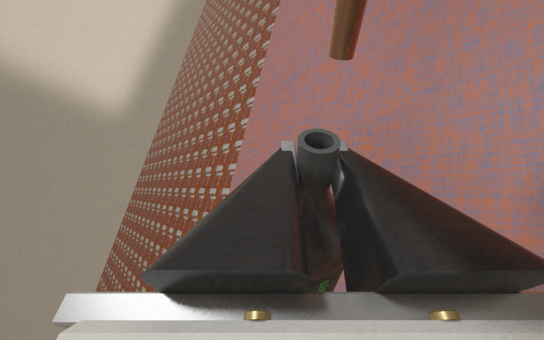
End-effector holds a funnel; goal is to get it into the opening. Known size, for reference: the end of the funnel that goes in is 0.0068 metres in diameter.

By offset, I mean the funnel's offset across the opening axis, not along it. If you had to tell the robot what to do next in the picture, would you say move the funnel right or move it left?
I'd say move it left.
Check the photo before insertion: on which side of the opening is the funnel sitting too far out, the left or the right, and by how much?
The right, 1.9 mm
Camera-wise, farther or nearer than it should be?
Nearer
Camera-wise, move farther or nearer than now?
Farther
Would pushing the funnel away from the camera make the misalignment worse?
No
